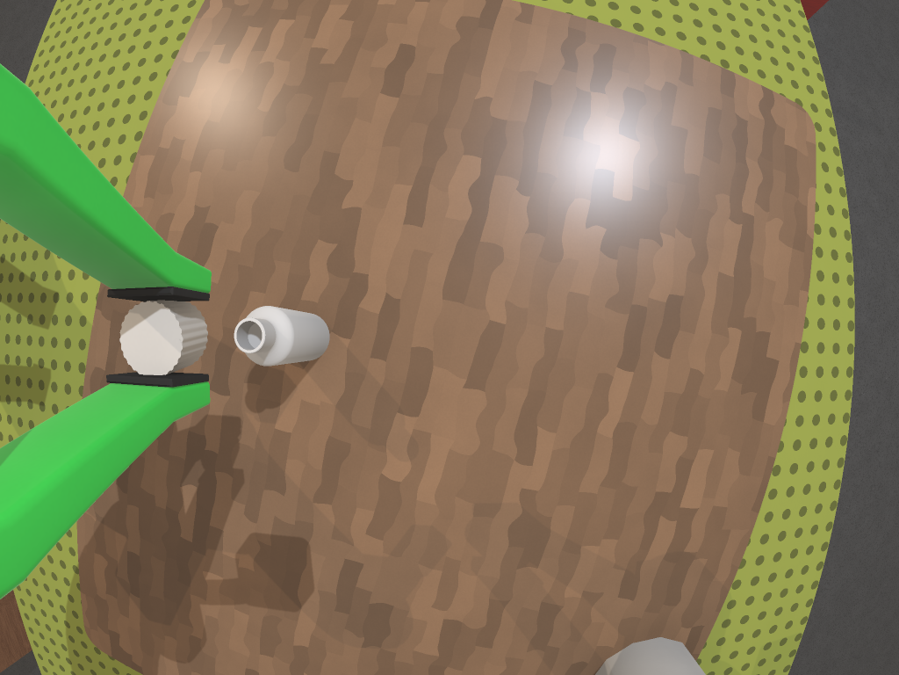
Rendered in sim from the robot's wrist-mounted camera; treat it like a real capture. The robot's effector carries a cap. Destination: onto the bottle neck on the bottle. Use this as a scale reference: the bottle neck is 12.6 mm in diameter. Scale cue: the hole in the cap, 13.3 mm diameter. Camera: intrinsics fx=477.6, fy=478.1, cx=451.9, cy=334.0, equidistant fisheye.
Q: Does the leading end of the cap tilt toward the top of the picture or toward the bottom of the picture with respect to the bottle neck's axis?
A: Up

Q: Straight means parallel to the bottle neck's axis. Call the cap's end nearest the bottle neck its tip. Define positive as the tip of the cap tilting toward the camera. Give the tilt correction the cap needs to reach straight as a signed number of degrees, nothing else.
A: 8
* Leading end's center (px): (178, 333)
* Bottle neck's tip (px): (249, 335)
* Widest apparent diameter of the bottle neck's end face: 36 px
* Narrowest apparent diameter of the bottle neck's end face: 31 px
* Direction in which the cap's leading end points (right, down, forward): [-0.12, -0.09, 0.99]
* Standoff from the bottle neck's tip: 46.1 mm
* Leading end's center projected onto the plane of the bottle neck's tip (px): (249, 335)
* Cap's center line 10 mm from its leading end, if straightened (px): (156, 333)
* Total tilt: 10°
